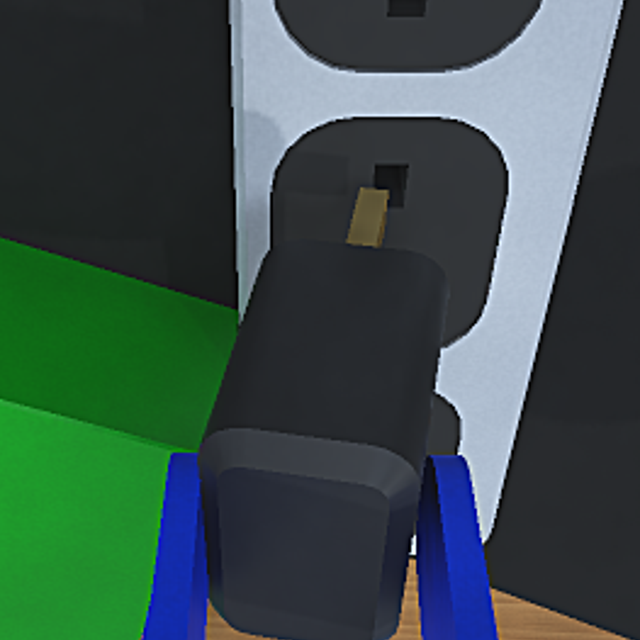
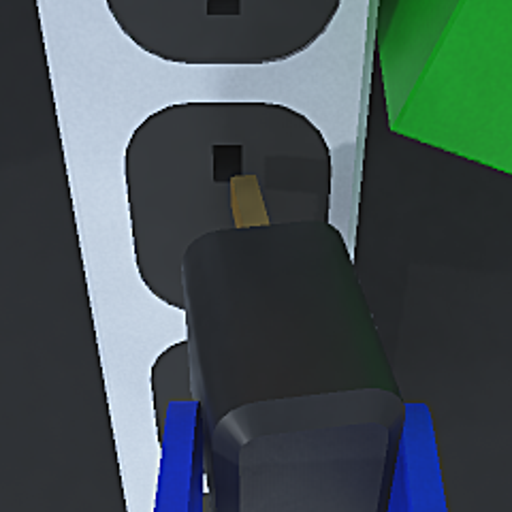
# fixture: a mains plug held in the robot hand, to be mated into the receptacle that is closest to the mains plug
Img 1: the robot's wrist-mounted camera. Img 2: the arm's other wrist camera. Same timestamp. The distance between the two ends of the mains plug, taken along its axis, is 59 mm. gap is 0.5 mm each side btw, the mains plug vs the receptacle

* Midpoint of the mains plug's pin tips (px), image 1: [367, 269]
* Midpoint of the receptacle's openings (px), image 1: [383, 249]
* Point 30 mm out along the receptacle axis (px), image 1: [394, 377]
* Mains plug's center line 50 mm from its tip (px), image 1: [312, 512]
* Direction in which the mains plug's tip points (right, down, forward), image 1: [0.21, -0.75, 0.63]
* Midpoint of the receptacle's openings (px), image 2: [229, 218]
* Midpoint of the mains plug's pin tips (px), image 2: [243, 245]
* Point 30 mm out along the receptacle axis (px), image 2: [222, 330]
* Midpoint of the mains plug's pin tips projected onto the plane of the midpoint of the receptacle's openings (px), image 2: [244, 222]
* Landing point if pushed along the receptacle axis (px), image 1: [366, 244]
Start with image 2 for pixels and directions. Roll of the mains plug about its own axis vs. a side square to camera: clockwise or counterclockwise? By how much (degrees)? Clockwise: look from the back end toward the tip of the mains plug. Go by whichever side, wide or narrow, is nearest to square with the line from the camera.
Clockwise, 11°
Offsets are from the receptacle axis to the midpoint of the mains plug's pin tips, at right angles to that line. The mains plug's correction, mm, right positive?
-2.9 mm
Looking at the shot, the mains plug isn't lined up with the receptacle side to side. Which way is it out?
Right
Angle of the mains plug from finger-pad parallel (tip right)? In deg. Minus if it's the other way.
-10
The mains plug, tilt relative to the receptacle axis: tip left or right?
Left
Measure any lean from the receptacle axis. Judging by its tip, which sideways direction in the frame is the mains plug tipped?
Left
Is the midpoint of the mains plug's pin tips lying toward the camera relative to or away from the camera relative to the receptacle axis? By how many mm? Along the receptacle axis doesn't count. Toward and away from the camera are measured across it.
Away, 0.7 mm
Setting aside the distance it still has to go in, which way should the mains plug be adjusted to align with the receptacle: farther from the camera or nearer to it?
Nearer
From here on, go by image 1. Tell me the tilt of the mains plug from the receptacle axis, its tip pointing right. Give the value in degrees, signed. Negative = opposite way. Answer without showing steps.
+10
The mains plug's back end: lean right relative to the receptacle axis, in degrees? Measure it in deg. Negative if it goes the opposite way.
-10
